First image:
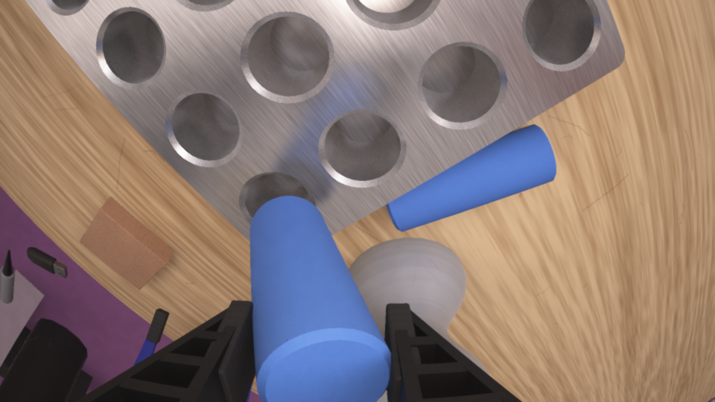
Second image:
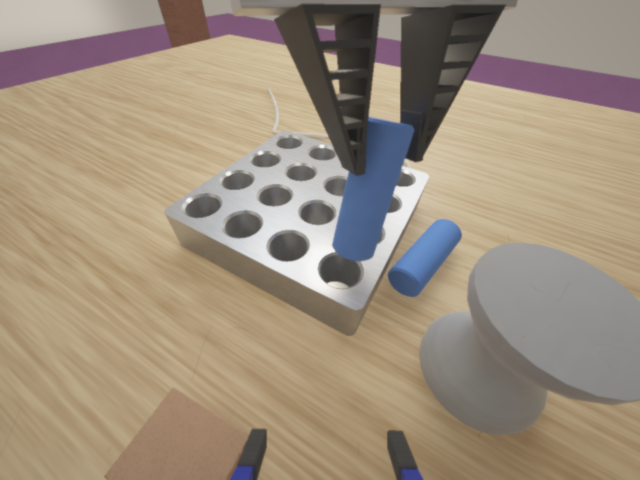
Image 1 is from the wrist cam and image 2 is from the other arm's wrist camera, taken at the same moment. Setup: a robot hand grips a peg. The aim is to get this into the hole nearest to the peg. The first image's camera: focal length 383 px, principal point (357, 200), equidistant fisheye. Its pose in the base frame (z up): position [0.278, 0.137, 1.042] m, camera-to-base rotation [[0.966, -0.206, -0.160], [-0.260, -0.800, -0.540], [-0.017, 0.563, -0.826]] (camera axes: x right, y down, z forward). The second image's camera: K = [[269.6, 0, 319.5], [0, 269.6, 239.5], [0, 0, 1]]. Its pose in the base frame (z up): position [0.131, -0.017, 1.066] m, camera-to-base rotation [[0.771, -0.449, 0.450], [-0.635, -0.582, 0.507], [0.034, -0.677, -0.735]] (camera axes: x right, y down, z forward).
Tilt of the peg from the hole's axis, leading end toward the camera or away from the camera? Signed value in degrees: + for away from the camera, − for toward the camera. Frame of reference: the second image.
-21
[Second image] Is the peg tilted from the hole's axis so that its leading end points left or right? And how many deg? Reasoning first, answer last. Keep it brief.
Leading end at (352, 250)
50 mm back along its center line: (372, 178)
If it were straight, that would be at (363, 190)
The difference has a component of 7.3 px right
At about 1.79 px/mm, that's 7.3 / 1.79 = 4.1 mm
Its tail end leans asin(4.1 / 50) = 5° that way, so its leading end points left
So: left, 5°
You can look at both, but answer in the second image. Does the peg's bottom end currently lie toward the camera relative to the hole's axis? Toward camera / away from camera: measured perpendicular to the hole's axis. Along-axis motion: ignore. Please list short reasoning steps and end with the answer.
The second image: leading end at (352, 250), hole at (340, 269)
The first image: leading end at (287, 230), hole at (276, 206)
Let g be the gap along the axis, d the offset away from the second image's camera, and s the offset to the right in the second image
s ≈ 5.8 mm
In the second image it looks 13.3 mm out along the axis: 0.6 g + 0.8 d - 0.02 s = 13.3
In the first image it looks 7.5 mm out along the axis: 0.6 g - 0.77 d + 0.19 s = 7.5
Solving: g = 16.4 mm, d = 4.5 mm
So: no
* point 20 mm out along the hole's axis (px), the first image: (267, 236)
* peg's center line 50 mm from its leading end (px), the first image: (305, 303)
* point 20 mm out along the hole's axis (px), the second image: (343, 250)
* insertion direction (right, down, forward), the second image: [-0.03, 0.68, 0.73]
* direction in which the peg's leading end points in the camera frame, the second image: [-0.18, 0.87, 0.45]
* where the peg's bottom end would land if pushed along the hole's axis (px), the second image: (349, 265)
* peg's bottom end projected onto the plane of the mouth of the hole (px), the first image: (293, 206)
